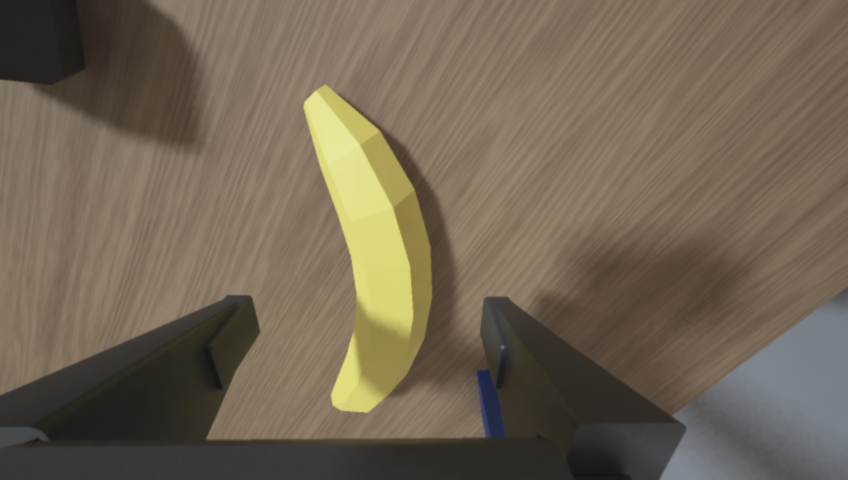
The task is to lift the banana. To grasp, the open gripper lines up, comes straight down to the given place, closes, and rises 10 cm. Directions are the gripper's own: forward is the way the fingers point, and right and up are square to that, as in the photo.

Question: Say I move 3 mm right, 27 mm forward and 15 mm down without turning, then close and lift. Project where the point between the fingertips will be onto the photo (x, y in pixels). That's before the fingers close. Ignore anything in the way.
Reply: (386, 304)

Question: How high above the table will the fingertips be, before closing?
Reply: 19 mm

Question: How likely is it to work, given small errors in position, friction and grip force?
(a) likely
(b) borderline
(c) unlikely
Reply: b

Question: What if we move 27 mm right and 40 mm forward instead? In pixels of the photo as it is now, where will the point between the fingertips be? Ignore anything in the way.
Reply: (445, 256)

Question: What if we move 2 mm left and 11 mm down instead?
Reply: (366, 342)

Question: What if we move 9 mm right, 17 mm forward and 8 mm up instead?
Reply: (402, 266)

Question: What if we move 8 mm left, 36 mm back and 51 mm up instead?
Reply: (267, 189)

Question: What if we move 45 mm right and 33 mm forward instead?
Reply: (491, 264)

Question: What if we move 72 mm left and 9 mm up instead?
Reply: (122, 288)

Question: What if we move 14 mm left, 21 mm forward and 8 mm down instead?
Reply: (341, 298)
